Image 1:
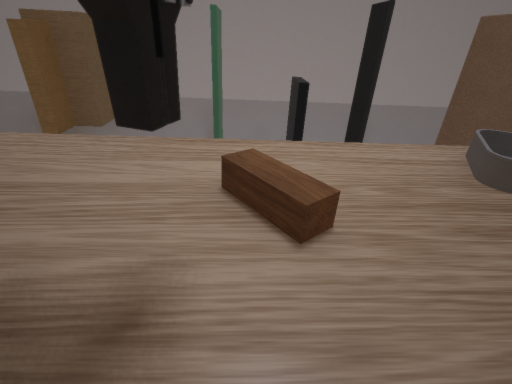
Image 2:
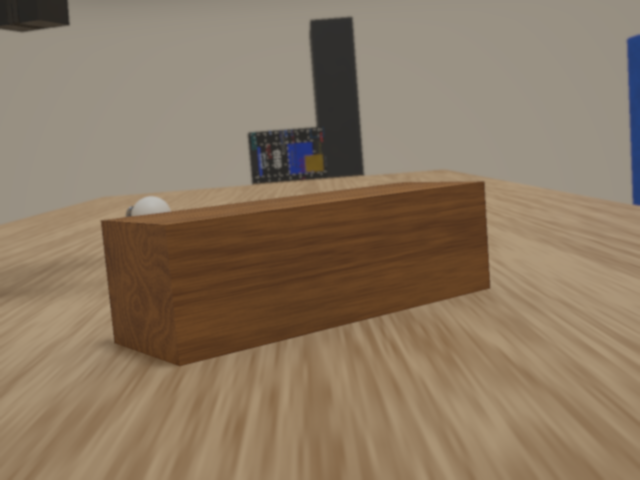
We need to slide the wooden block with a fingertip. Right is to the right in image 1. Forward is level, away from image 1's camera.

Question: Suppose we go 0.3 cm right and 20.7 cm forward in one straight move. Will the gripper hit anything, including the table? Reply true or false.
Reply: false
